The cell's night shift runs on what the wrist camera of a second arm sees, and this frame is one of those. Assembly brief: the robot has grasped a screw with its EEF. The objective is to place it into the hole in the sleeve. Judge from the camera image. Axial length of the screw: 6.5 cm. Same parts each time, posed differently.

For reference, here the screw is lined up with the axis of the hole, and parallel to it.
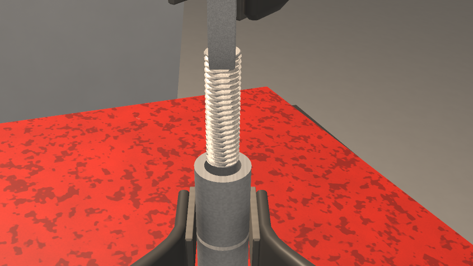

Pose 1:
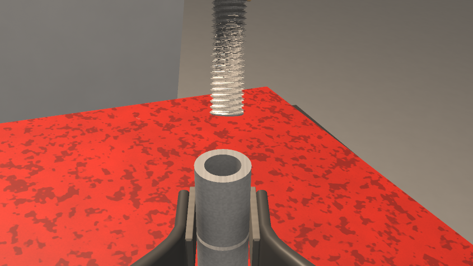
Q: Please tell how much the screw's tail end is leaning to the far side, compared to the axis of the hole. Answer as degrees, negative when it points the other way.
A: 22
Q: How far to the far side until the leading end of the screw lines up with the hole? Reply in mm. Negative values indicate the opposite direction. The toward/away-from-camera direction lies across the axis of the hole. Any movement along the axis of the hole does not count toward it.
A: -1.5
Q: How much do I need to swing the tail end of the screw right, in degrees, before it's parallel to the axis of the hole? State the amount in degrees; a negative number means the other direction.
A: -1
